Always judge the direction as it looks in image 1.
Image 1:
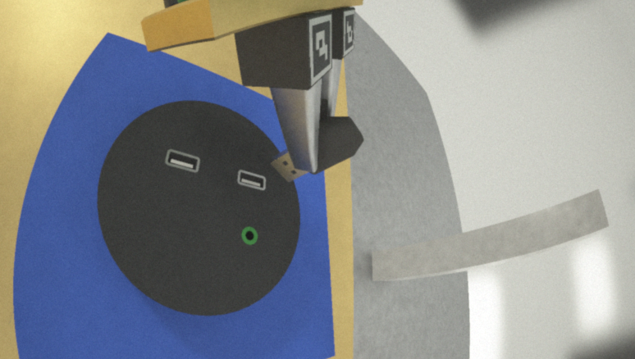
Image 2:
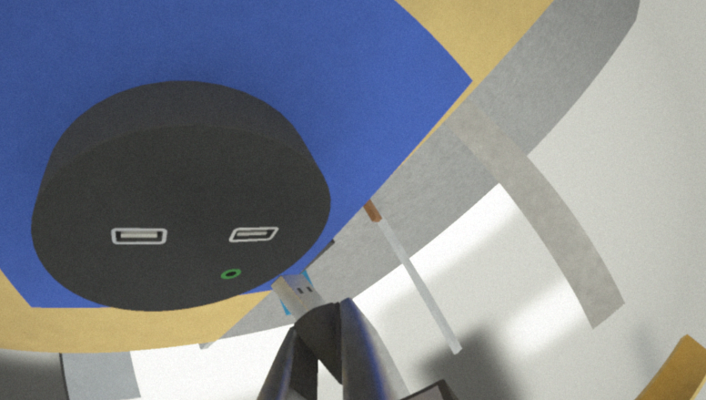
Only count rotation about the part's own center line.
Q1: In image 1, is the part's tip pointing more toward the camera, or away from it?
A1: away
